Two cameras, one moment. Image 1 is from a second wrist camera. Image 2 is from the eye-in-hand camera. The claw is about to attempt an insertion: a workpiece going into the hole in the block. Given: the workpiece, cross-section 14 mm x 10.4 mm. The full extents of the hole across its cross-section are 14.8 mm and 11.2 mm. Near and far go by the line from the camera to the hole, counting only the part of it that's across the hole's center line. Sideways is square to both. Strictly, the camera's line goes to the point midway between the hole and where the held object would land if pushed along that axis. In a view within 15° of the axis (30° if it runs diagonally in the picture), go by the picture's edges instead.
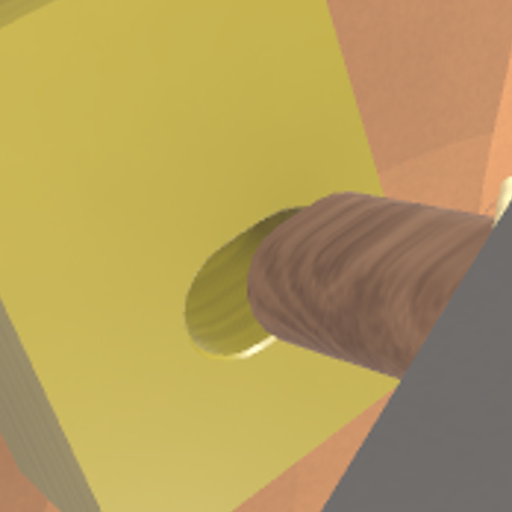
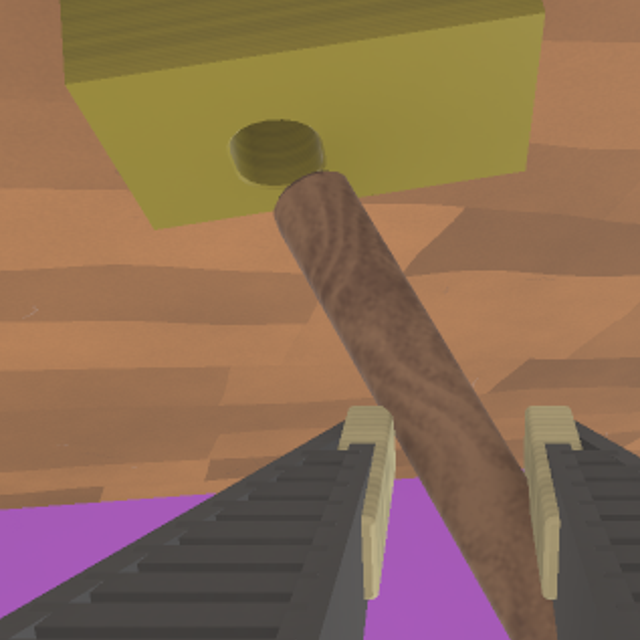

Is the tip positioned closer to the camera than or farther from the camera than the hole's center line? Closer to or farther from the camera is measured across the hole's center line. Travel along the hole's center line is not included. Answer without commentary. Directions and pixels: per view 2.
farther
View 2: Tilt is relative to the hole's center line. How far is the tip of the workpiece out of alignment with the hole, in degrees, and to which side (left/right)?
19 degrees, left
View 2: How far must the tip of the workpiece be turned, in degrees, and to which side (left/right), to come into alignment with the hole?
19 degrees, right
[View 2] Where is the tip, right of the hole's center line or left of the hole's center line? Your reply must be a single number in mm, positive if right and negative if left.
3
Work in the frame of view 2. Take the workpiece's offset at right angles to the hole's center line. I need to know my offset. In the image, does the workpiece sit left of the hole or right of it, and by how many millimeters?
Right of it, 3 mm
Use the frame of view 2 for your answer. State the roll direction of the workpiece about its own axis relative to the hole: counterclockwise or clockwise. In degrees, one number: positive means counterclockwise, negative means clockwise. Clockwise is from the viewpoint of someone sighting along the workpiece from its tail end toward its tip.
0
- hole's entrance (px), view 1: (265,283)
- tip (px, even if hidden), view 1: (319,265)
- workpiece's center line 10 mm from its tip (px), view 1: (379,280)
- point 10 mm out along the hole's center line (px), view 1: (334,332)
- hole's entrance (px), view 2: (277,156)
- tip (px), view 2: (310,201)
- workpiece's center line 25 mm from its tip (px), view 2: (402,360)
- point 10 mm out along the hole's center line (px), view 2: (287,225)
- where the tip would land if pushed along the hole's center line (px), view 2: (304,164)
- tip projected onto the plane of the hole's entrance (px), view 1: (281,239)
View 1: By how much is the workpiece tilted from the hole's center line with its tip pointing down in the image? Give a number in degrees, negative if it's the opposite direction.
9
